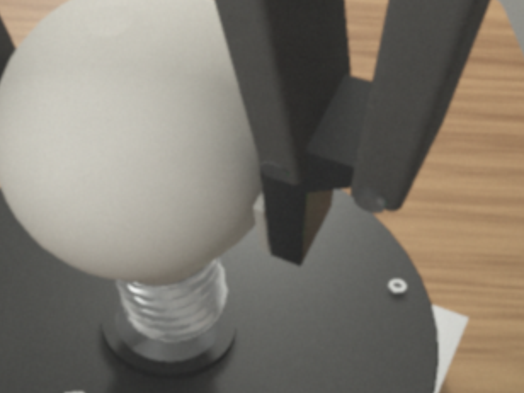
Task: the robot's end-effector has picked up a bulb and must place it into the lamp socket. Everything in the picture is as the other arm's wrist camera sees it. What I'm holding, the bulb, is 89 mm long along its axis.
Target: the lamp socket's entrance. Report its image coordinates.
(168, 318)
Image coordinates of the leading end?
(175, 301)
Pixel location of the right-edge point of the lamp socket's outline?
(222, 319)
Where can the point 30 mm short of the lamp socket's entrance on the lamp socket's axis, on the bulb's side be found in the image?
(169, 238)
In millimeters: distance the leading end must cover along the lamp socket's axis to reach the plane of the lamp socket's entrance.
7.3 mm
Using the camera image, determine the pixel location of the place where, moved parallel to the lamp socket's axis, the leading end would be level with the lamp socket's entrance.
(175, 319)
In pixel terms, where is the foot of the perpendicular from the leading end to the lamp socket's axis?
(168, 300)
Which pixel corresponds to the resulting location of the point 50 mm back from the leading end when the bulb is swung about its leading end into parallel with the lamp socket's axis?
(179, 151)
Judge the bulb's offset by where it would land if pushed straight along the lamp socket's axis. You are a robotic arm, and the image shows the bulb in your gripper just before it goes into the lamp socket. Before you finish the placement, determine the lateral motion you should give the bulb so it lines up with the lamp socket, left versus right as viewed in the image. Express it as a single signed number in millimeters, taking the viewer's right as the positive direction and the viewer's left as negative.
-1.7 mm
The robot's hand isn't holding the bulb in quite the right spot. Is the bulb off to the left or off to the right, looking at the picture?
It's off to the right.
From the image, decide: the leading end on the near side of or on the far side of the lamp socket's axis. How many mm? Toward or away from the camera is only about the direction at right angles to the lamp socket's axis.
near side, 0.3 mm
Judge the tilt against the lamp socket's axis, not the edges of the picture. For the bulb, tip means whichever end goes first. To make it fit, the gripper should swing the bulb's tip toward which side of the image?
Left
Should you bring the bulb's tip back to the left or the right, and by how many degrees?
The left, 8°
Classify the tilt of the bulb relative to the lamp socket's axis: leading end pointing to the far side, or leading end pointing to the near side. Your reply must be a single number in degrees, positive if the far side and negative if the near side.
5
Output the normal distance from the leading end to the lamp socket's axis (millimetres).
1.7 mm
